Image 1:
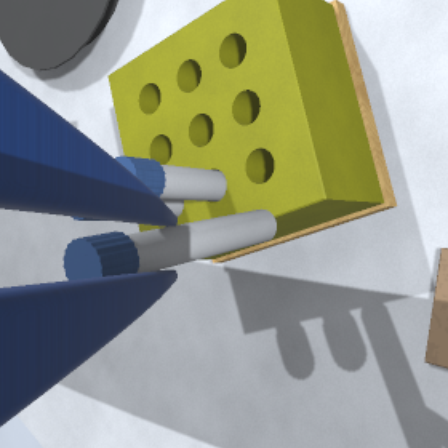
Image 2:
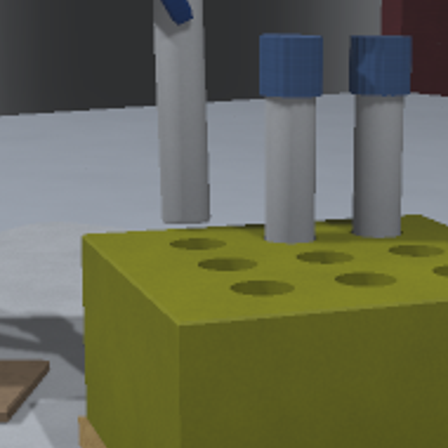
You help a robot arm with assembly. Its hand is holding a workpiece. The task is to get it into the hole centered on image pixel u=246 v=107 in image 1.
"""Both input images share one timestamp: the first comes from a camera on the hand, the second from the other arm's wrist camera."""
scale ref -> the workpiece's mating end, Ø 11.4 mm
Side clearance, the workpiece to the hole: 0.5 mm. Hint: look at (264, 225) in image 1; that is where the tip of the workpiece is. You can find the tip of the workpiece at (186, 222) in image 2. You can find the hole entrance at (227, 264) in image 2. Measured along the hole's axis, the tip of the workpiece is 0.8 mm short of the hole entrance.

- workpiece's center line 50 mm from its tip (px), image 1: (168, 247)
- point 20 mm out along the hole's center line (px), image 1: (209, 99)
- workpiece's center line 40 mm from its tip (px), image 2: (179, 52)
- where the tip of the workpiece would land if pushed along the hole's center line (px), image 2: (186, 226)
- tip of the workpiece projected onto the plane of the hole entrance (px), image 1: (265, 225)
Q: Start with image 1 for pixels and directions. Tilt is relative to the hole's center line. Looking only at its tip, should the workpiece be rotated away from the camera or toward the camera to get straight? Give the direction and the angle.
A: Toward the camera, 3°
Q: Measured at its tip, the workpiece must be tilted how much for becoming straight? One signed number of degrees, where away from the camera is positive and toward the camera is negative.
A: -3°
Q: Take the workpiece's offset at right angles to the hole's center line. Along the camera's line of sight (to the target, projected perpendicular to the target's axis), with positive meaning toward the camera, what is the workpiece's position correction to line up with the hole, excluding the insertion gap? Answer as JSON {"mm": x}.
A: {"mm": -14.9}
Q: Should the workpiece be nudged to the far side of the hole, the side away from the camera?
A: Yes
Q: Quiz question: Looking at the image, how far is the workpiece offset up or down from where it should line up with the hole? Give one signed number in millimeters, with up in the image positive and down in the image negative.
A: -39.6 mm
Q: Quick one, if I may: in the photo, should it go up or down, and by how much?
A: Up, 39.6 mm
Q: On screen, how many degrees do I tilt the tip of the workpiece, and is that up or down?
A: 7°, down
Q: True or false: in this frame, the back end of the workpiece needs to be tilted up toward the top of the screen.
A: True
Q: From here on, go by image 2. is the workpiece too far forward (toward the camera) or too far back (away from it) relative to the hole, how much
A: too far back, 41.3 mm
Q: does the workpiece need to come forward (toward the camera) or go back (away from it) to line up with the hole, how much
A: forward, 41.3 mm
